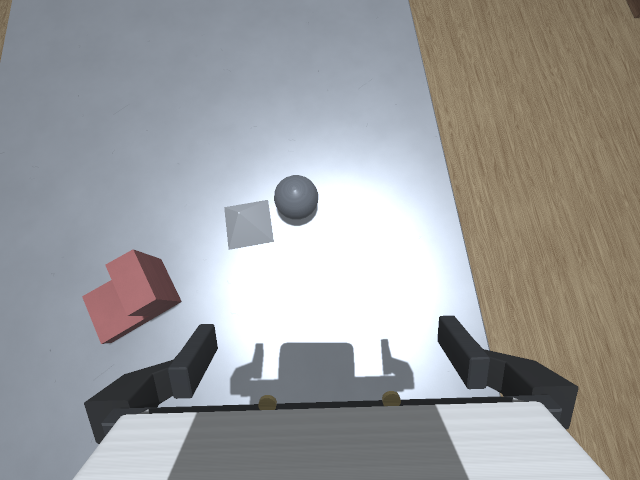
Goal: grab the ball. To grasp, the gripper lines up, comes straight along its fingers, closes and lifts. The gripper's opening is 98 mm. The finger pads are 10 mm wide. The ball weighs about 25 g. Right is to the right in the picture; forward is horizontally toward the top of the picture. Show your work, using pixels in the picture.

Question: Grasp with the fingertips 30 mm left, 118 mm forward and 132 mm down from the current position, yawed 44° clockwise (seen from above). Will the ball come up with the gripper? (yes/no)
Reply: Open fingertips: (258, 167) and (332, 230)
Their height above the table: 25 mm
Way in: clear.
The fingers overlap it by 17 mm from their tips.
Width at the pads: 41 mm
Once gripped, the pads press on it about 15° from head-on.
Weight: about 25 g
Center of mass: (296, 197)
The pads can hold that.
Answer: yes
